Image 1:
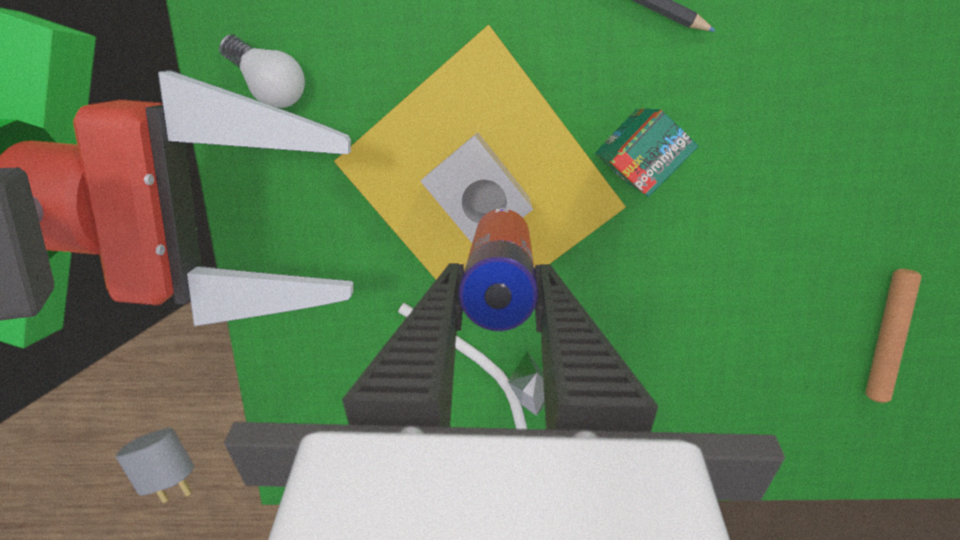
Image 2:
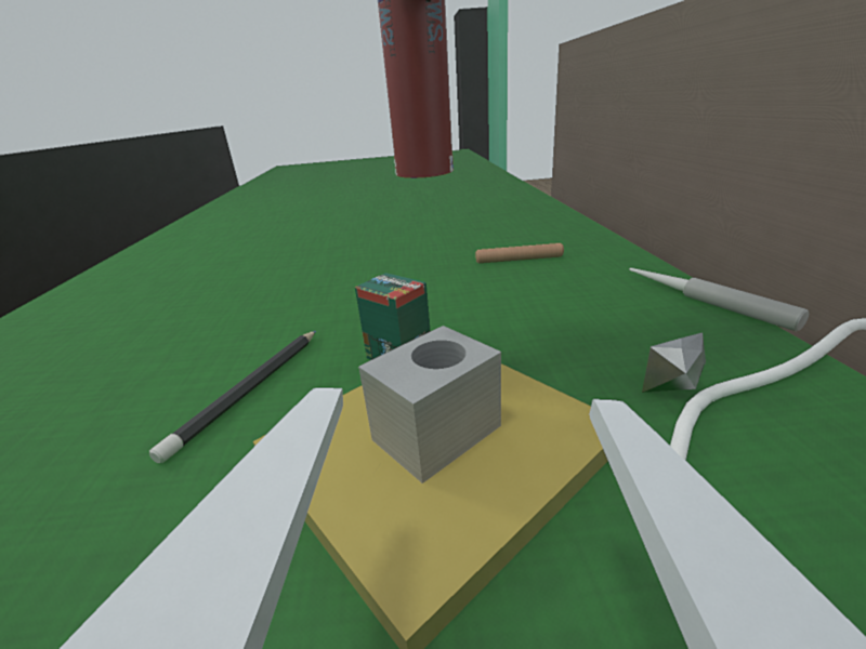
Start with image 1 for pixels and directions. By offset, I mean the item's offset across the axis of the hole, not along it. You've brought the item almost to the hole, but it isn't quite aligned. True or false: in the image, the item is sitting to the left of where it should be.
False
